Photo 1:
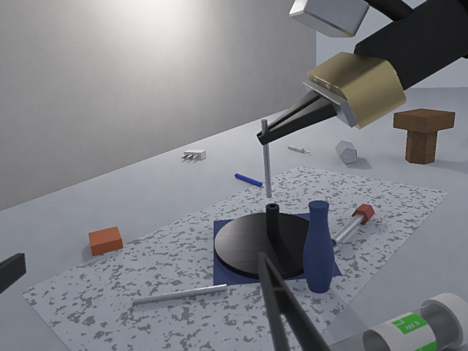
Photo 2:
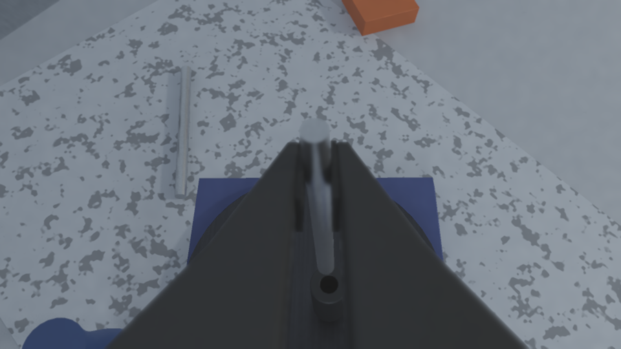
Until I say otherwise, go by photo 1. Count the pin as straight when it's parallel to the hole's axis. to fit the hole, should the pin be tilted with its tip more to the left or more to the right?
left

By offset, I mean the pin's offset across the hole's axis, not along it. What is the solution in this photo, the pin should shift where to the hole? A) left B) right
B

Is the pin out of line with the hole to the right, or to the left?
left

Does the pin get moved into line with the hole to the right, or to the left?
right

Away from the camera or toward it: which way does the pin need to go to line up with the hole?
away

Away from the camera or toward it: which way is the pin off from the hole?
toward

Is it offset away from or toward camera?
Toward
